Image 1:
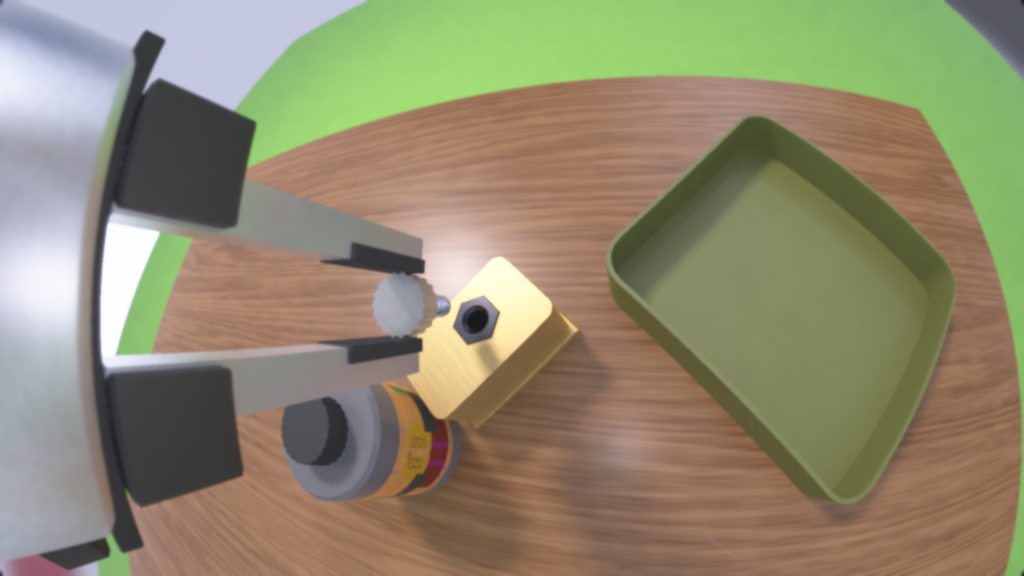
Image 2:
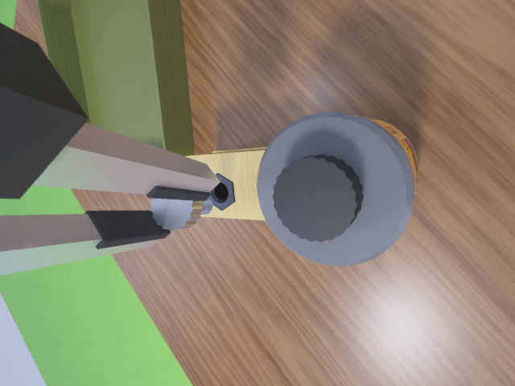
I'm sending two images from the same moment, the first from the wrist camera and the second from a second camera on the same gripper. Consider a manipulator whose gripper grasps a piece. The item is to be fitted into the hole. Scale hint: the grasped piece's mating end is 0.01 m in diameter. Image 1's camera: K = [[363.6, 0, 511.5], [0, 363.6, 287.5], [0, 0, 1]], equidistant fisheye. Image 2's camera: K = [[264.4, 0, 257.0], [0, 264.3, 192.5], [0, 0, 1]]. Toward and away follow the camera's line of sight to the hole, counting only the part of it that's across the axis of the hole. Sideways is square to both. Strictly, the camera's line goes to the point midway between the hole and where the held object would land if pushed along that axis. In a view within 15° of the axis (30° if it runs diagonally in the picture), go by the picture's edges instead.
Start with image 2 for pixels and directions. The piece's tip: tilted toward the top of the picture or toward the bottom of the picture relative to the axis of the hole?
down

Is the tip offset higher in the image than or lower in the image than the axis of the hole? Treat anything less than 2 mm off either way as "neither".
lower

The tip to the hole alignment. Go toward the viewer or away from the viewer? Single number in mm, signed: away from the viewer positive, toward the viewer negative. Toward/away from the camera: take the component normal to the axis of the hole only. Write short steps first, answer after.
Image 2: tip at (206, 206), hole at (219, 192)
Image 1: tip at (442, 306), hole at (475, 319)
Let g be the gap along the axis, d the offset away from image 2's camera, and s the offset downward in image 2
s ≈ 5.7 mm
In image 2 it looks 10.4 mm out along the axis: 0.61 g + 0.79 d - 0.02 s = 10.4
In image 1 it looks 3.2 mm across the axis (down is positive): -1.0 d + 0.07 s = 3.2
Solving: g = 20.9 mm, d = -2.8 mm
Answer: +2.8

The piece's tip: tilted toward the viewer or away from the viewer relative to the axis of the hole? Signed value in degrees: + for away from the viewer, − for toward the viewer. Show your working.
Tip at (206, 206)
30 mm back along its center line: (177, 205)
If it were straight, that would be at (169, 220)
The difference has a component of 10.2 px toward the viewer
At about 1.39 px/mm, that's 10.2 / 1.39 = 7.3 mm
Its rear end leans asin(7.3 / 30) = 14° that way, so its tip points away from the viewer
Answer: +14
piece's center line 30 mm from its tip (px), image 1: (405, 305)
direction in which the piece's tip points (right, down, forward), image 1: [0.30, 0.06, 0.95]
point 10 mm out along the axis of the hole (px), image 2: (210, 195)
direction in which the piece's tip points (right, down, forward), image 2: [0.30, 0.06, 0.95]
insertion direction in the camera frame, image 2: [0.45, -0.20, 0.87]
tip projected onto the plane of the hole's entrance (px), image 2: (225, 198)
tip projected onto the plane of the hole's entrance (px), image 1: (463, 319)

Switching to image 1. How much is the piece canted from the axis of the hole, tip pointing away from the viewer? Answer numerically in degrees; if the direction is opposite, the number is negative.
+12

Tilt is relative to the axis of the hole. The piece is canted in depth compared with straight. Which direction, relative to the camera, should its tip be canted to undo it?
Toward the camera

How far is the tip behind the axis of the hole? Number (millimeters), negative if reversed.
+5.5

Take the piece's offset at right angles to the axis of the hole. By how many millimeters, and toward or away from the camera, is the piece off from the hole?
5.5 mm away from the camera.
